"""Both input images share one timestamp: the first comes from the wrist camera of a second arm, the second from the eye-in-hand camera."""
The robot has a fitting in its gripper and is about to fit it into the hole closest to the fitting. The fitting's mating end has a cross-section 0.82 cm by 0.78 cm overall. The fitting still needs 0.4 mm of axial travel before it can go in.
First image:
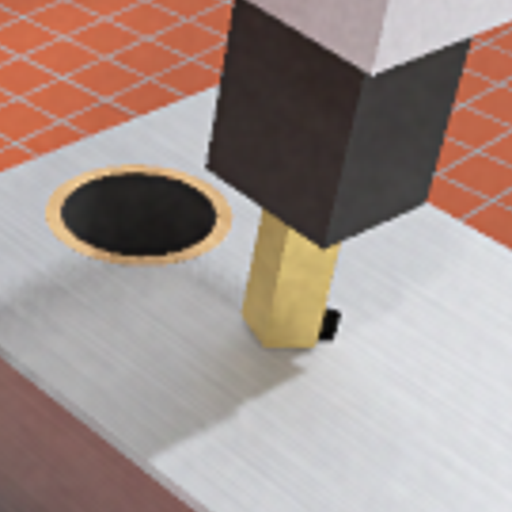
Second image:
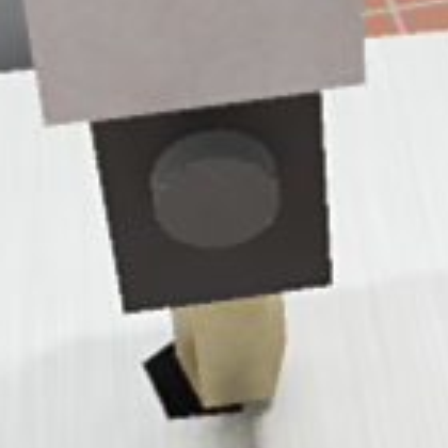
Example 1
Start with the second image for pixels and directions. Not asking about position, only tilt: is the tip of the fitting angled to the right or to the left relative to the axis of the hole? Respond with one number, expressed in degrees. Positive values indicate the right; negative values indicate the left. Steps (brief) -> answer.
Tip at (234, 365)
30 mm back along its center line: (197, 52)
If it were straight, that would be at (216, 70)
The difference has a component of 18.1 px to the left
At about 16.32 px/mm, that's 18.1 / 16.32 = 1.1 mm
Its top leans asin(1.1 / 30) = 2° that way, so its tip points to the right
So: 2
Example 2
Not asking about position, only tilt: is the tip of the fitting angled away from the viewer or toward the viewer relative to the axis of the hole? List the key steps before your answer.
If it were straight, the fitting would be seen about 35° from end-on
It's seen about 39° from end-on
Its top leans 39 - 35 = 4° away from the viewer, so its tip points toward the viewer
So: Toward
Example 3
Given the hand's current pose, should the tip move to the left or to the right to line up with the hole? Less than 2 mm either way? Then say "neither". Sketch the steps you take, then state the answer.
Tip at (234, 365), hole at (200, 373)
Gap along the axis ≈ 0.4 mm
Pushed straight in, it lands at (234, 368)
Its miss has a component of 34.1 px to the right
Scale that way ≈ 13.65 px/mm
Offset = 34.1 / 13.65 = 2.5 mm
So: Left
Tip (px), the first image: (283, 326)
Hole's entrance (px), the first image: (301, 320)
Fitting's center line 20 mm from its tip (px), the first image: (323, 146)
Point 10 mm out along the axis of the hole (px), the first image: (313, 233)
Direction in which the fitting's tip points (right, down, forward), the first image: [-0.06, 0.70, 0.71]
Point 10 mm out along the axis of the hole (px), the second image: (193, 287)
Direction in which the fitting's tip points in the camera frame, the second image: [0.08, 0.81, 0.58]
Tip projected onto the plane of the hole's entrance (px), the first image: (283, 330)
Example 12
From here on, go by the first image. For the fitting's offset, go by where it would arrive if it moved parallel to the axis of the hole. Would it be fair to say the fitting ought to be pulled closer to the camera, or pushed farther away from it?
pushed
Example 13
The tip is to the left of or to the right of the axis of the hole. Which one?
Left
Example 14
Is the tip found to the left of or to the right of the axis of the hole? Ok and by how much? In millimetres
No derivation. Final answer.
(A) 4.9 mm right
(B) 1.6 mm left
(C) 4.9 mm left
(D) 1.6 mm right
B
